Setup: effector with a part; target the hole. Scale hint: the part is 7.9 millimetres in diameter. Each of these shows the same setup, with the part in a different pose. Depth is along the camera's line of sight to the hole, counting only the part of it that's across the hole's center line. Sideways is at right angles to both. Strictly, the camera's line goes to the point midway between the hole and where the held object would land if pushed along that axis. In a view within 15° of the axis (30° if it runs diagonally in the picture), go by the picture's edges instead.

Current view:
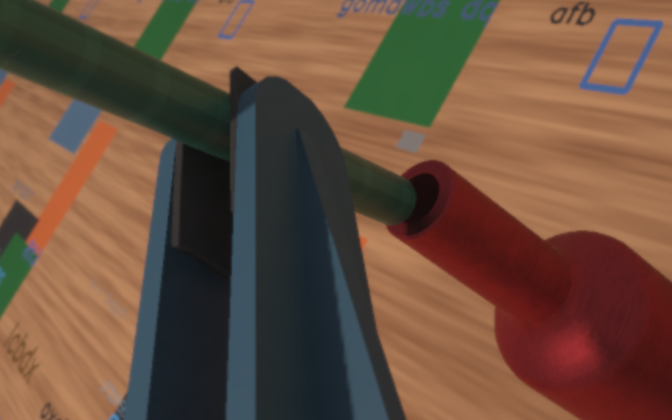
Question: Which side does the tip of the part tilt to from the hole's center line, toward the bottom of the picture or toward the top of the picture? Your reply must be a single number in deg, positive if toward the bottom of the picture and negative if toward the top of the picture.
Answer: -7
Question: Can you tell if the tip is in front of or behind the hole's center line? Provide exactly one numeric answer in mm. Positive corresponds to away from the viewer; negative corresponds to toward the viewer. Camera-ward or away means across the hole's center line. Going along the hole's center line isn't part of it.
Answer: 2.3
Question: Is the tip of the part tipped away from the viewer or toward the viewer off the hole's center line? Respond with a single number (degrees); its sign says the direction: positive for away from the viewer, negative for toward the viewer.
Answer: 18

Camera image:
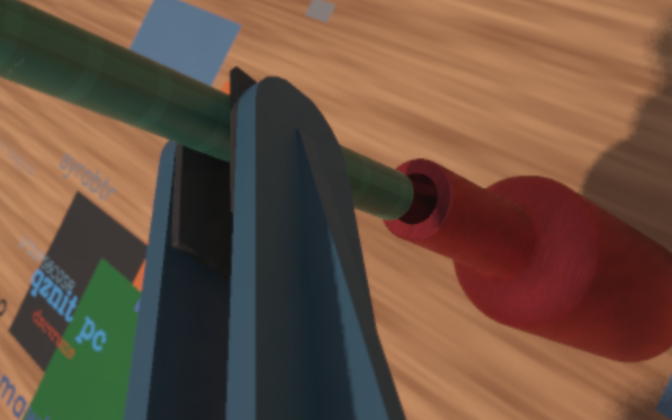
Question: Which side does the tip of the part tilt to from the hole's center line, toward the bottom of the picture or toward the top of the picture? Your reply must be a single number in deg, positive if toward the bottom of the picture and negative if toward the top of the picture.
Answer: -1
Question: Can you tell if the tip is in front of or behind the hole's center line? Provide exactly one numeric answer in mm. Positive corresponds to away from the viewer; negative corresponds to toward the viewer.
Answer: -1.1
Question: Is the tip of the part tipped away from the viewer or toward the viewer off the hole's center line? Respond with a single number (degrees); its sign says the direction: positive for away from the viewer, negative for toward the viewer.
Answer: 2

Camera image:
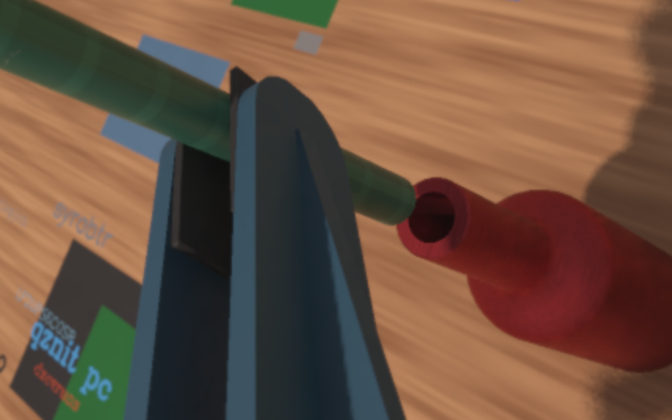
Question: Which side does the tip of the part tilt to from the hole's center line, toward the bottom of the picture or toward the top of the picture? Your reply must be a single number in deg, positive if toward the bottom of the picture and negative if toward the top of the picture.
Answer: 0
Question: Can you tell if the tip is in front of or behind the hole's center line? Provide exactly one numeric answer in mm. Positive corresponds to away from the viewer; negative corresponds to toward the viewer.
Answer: 0.0
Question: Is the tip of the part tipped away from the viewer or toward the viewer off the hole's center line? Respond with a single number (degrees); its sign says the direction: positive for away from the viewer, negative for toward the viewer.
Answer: 0

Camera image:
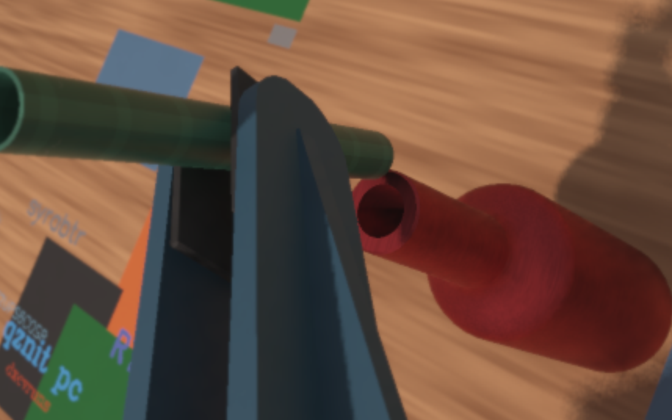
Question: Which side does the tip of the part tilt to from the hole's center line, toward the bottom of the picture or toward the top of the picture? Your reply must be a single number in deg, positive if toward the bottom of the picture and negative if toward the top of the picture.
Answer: -9
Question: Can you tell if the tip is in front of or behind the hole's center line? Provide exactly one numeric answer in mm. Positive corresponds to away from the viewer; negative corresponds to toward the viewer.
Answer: 5.1
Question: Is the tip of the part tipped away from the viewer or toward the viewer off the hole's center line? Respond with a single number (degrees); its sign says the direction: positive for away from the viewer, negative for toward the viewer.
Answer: 12

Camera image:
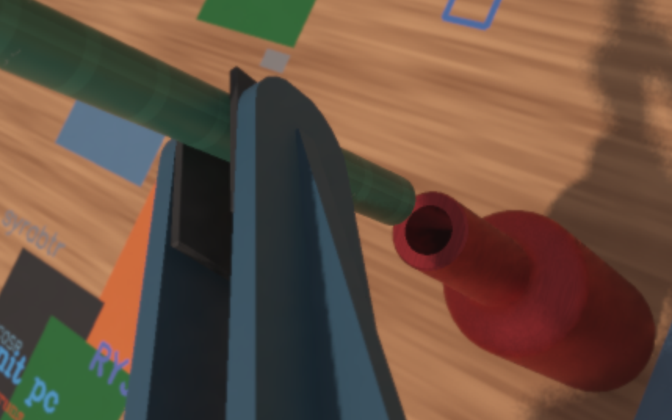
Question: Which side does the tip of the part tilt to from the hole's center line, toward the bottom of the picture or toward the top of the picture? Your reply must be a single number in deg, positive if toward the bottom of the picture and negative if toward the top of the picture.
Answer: -5
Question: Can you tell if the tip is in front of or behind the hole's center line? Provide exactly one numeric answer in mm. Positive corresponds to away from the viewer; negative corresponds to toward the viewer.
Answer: -0.9
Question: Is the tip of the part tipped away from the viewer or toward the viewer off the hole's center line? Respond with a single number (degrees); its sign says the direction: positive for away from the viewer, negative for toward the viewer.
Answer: -3

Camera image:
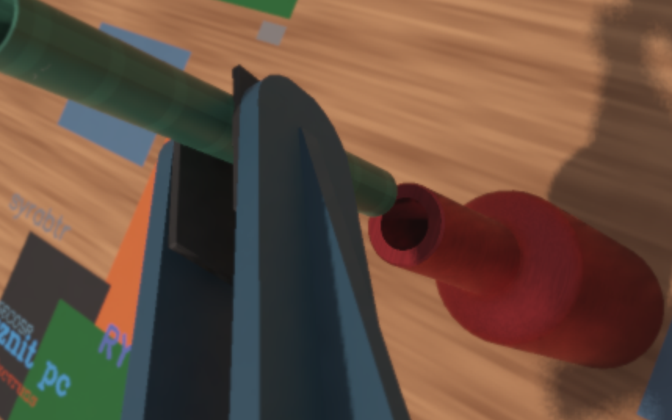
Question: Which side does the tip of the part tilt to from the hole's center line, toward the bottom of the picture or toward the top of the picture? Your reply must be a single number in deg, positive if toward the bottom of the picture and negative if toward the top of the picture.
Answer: 0
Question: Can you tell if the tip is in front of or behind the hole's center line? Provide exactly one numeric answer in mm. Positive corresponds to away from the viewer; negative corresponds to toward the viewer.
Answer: 3.5
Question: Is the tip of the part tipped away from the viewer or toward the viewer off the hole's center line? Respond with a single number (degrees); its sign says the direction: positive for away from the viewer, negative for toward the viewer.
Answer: 3

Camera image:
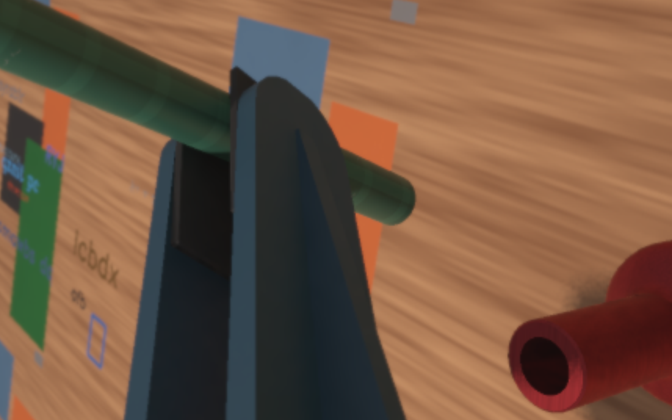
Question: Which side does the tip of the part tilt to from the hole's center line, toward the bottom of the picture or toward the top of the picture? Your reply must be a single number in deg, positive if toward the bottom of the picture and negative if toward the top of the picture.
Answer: 14
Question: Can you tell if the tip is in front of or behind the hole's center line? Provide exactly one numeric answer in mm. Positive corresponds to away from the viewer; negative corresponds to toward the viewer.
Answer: 7.1
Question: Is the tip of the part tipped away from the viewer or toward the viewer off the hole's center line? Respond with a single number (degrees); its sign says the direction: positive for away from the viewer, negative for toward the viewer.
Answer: 16
